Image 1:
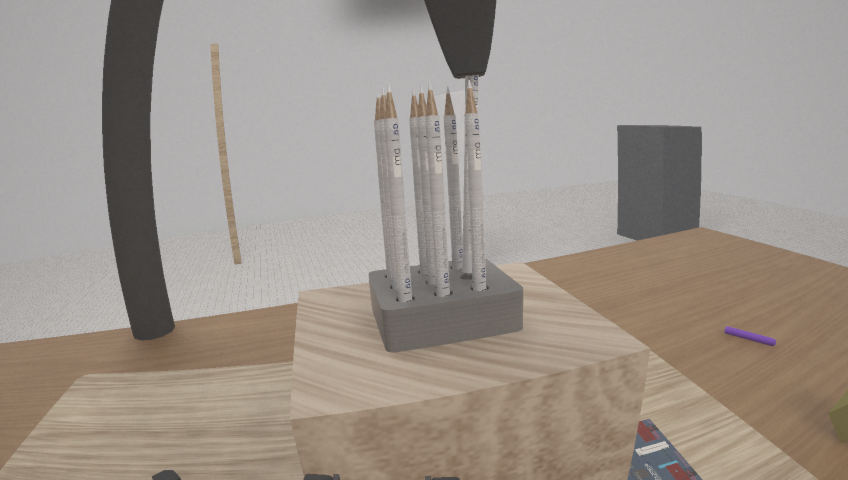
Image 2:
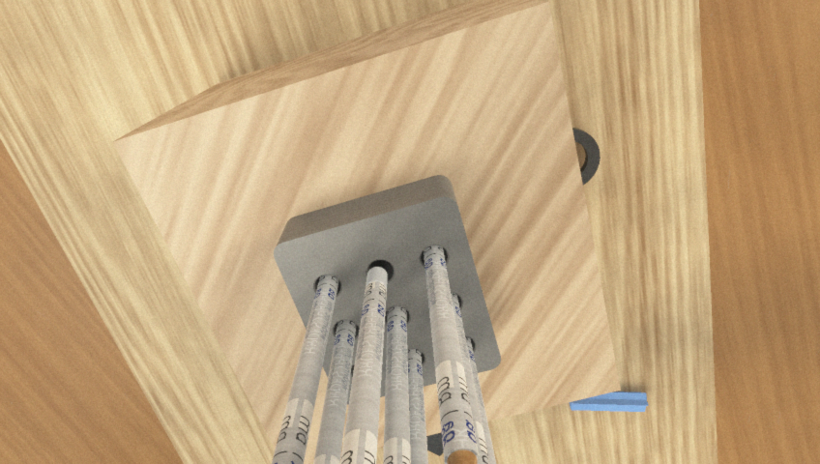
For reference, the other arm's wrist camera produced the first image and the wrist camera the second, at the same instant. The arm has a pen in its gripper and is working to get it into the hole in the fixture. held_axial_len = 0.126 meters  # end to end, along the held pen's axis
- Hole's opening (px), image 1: [468, 276]
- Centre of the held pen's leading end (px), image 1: [468, 273]
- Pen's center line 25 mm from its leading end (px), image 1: [469, 229]
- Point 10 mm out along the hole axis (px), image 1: [467, 259]
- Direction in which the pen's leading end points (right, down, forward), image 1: [0.00, 0.97, 0.23]
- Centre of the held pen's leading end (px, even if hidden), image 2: [377, 274]
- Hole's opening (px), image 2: [380, 272]
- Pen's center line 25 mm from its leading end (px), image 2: [373, 309]
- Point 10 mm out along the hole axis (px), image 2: [379, 286]
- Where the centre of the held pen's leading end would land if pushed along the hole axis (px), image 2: [377, 272]
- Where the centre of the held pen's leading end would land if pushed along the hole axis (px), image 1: [468, 276]
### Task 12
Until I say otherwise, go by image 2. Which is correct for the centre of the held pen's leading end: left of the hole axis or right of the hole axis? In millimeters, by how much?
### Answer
1.0 mm left
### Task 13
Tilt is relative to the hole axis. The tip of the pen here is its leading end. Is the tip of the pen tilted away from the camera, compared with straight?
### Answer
Yes
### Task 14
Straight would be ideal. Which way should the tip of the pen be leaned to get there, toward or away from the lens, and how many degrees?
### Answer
Toward the lens, 4.0°
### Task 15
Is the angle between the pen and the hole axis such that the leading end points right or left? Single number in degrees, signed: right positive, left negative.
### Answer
0.8
